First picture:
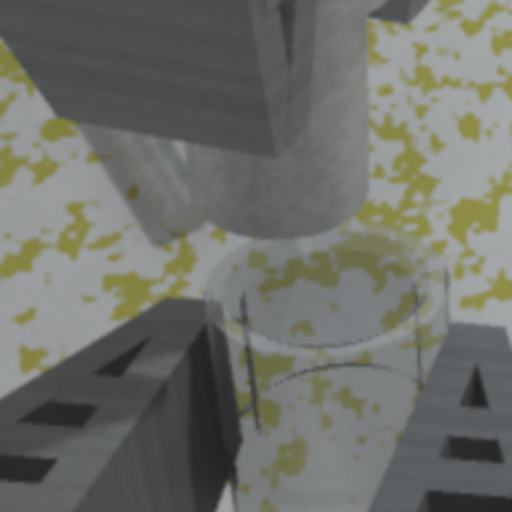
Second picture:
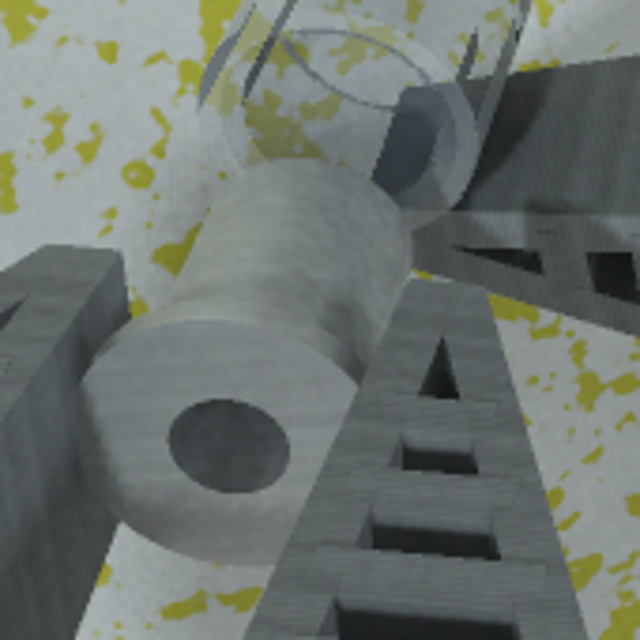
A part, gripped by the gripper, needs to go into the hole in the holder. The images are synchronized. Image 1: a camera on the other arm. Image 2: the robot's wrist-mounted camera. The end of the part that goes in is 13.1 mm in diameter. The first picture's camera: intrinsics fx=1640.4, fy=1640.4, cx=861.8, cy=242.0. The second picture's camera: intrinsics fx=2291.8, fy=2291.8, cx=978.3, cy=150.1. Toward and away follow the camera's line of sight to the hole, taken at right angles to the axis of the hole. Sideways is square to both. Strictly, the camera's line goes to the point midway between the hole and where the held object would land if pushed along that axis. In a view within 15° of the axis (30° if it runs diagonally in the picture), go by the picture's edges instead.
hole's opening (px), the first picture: [328, 285]
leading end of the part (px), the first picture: [280, 187]
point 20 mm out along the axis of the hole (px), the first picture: [308, 61]
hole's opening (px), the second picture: [338, 128]
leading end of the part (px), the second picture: [310, 243]
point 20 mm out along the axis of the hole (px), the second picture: [254, 317]
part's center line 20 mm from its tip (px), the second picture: [234, 434]
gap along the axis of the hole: 9 mm
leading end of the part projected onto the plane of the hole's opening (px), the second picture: [343, 166]
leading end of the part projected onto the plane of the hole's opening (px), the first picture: [290, 278]
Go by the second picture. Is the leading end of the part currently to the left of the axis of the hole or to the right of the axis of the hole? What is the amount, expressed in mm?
right, 1 mm
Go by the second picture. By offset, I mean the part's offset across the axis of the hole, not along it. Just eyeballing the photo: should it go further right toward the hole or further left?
It should go further left.
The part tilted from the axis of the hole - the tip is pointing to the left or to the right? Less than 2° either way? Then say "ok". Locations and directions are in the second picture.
ok
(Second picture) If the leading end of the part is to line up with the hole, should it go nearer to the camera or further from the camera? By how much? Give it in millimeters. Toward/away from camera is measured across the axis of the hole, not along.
nearer, 3 mm
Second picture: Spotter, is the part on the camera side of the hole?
No
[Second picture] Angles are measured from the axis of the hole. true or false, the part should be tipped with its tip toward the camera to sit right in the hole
true
